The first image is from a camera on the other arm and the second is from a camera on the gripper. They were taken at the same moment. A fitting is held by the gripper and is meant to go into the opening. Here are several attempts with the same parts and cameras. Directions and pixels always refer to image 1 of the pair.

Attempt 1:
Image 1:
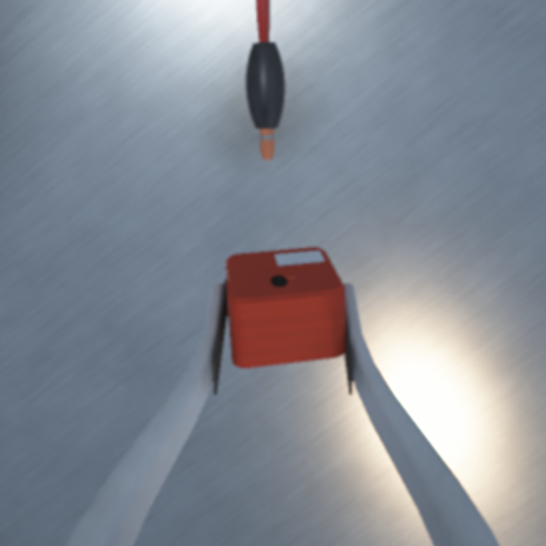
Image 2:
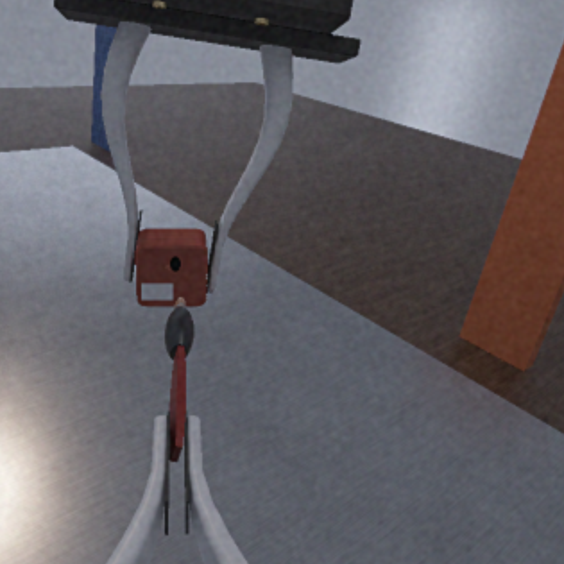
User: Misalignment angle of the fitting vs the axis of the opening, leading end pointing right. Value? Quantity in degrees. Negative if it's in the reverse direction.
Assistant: 0

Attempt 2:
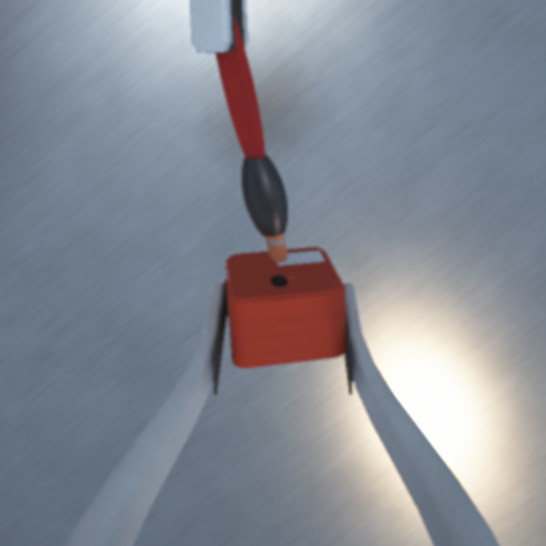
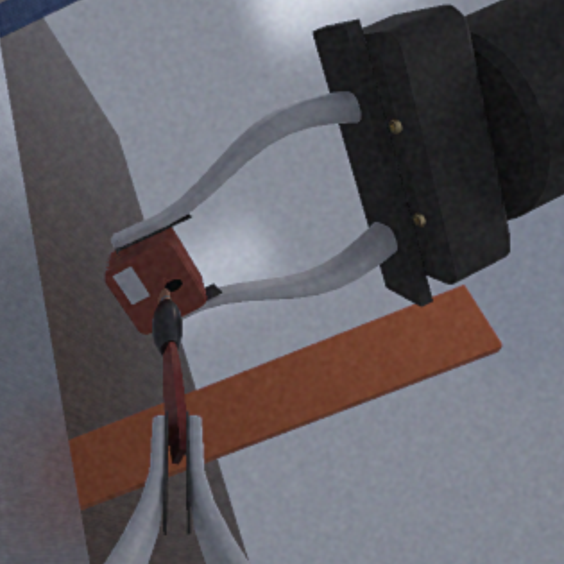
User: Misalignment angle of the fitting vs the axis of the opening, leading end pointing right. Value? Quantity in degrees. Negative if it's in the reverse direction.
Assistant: 11
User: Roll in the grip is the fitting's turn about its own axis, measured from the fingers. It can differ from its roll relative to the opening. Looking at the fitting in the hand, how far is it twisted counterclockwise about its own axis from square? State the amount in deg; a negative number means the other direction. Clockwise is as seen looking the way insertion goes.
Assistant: -21

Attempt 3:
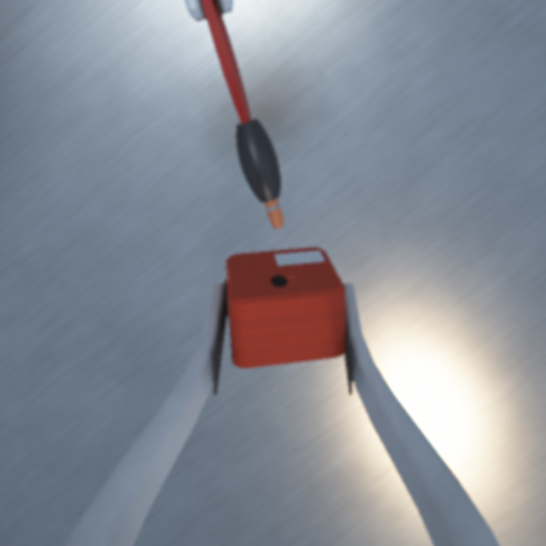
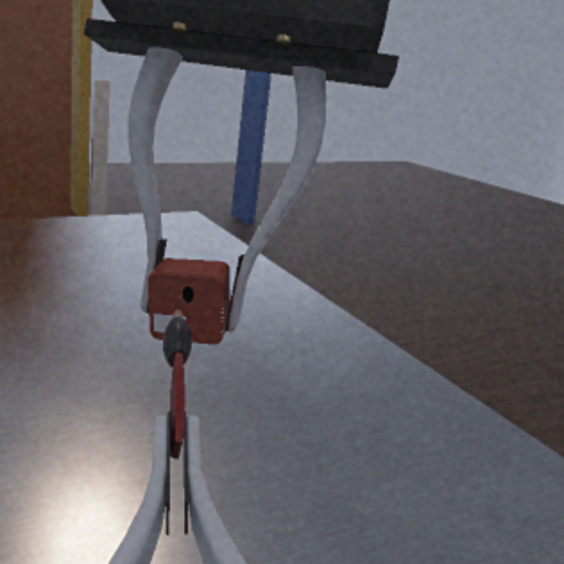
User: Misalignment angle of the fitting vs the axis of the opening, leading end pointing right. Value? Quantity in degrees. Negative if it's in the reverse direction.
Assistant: 15

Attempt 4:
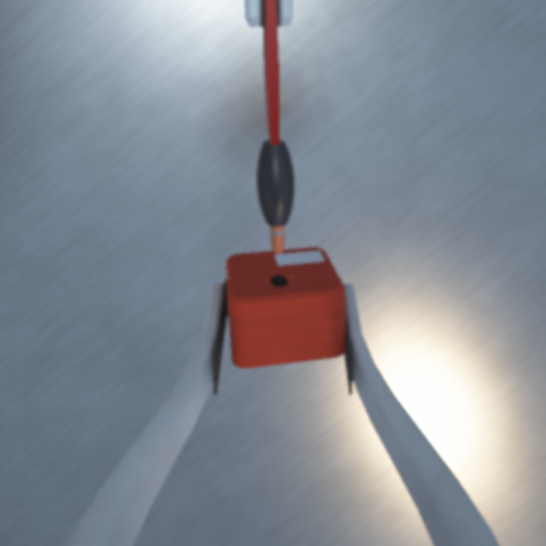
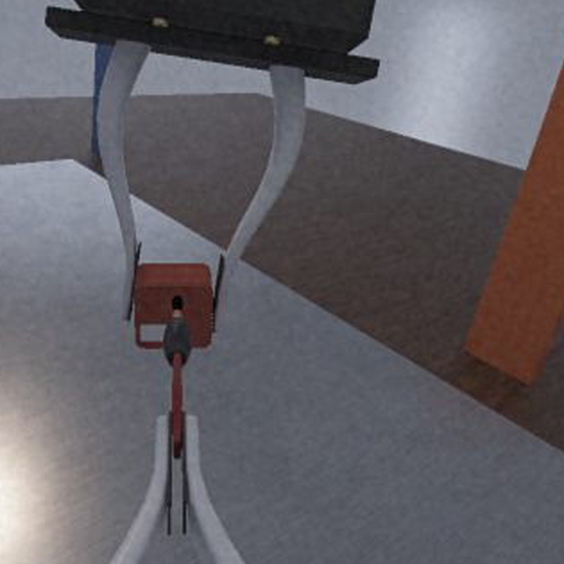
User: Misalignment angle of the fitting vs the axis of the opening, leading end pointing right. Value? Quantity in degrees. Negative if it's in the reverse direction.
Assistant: 0

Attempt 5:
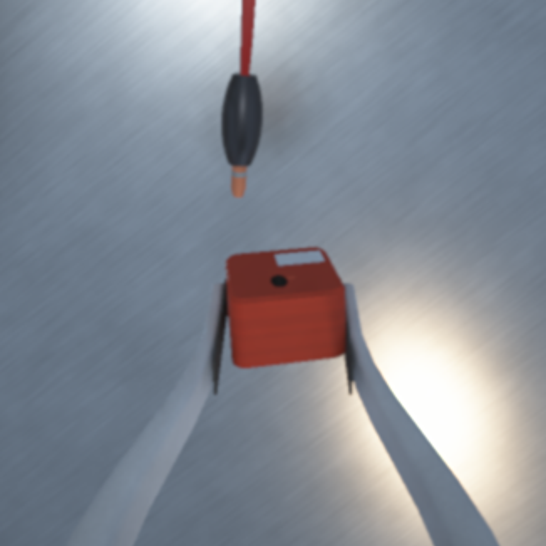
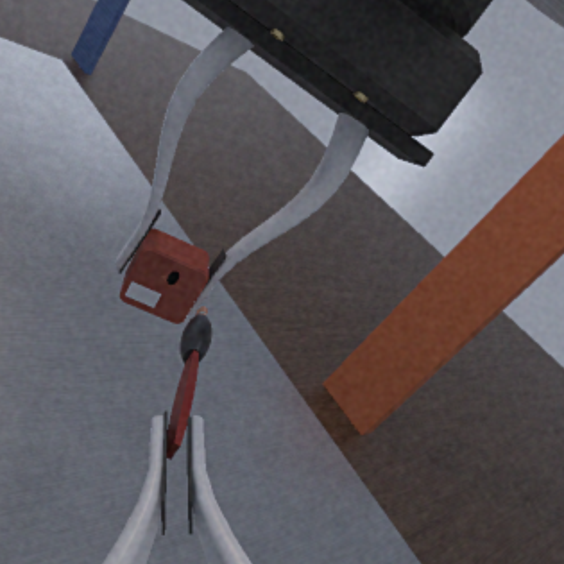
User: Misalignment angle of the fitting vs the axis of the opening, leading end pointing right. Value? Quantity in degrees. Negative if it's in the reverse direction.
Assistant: -6

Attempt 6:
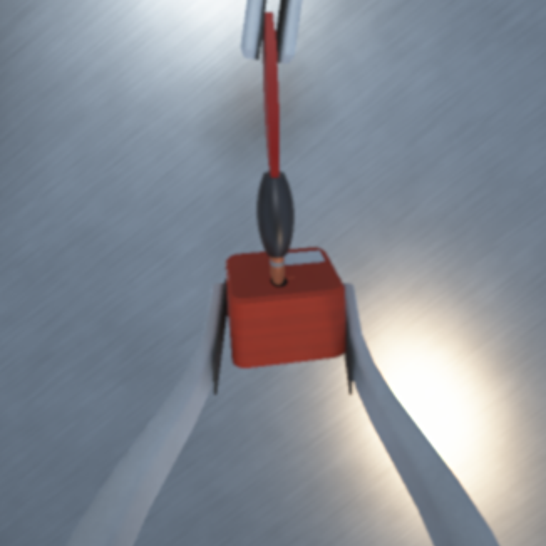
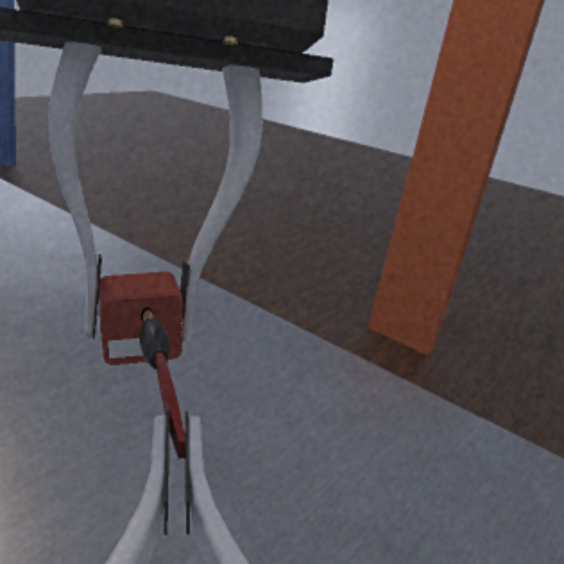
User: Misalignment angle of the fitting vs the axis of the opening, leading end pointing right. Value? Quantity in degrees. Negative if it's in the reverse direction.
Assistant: 0
